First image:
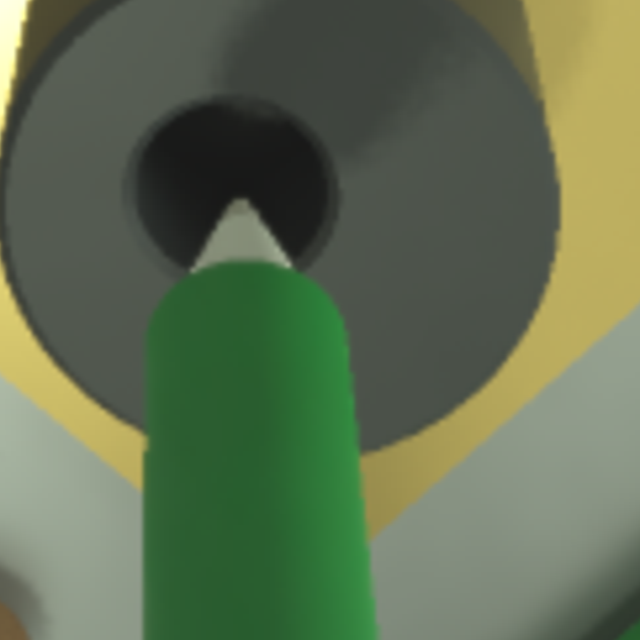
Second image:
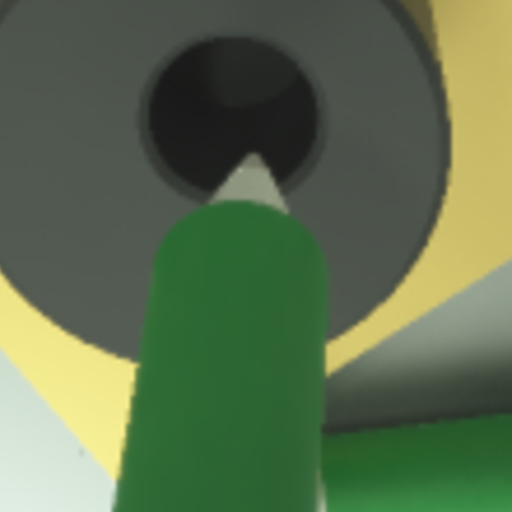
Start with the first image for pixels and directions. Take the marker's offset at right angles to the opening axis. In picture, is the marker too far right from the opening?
Yes
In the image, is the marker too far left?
No
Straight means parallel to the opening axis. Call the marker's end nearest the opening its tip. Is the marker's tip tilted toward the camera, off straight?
Yes.
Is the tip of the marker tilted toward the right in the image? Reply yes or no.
no
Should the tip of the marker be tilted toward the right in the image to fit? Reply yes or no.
yes
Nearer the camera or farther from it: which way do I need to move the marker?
Farther from it.
